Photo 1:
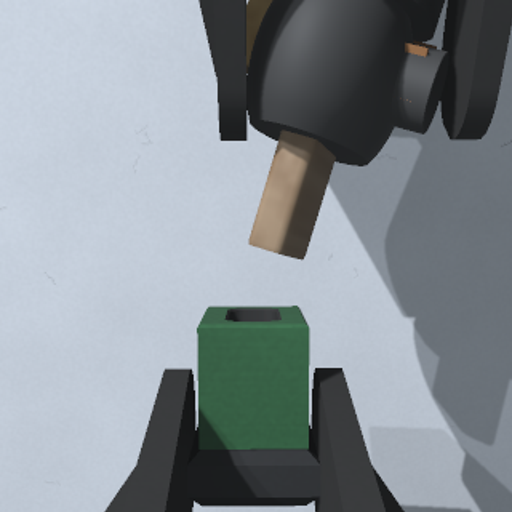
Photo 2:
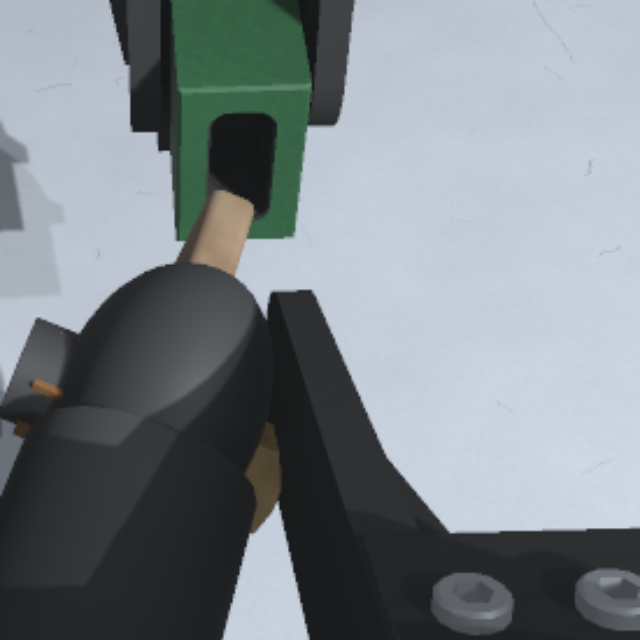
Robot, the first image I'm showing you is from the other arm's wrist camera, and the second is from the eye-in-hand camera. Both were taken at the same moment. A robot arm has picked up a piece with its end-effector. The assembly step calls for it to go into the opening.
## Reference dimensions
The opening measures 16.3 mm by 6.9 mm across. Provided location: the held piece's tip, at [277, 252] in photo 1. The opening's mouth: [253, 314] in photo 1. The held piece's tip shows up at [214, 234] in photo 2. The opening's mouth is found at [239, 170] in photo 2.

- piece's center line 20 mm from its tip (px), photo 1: [320, 109]
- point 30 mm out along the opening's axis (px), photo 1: [252, 87]
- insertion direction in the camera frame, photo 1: [0.00, 0.98, 0.20]
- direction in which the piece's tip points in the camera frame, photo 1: [-0.29, 0.94, 0.17]
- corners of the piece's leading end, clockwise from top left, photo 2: [213, 186], [256, 204], [215, 278], [175, 262]
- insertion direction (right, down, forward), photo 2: [-0.01, -0.77, 0.64]
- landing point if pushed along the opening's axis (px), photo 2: [209, 181]
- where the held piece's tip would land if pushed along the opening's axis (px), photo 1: [277, 313]
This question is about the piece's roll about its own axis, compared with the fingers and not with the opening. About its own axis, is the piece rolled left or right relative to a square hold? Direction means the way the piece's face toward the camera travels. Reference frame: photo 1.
left
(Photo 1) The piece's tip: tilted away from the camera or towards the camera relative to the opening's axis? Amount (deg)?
towards, 1 deg
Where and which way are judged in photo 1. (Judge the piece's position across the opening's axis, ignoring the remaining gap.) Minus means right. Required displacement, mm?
3 mm
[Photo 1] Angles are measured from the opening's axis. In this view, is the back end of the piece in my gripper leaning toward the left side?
No
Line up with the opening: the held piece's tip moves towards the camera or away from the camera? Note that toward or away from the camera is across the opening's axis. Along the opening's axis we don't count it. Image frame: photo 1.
towards
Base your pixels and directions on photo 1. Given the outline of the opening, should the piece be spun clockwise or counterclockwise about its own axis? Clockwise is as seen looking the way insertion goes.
counterclockwise
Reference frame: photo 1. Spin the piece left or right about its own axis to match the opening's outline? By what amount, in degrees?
right, 17 deg
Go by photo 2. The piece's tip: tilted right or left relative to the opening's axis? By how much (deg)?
right, 17 deg
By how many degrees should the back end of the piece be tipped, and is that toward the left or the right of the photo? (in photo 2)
17°, toward the right.
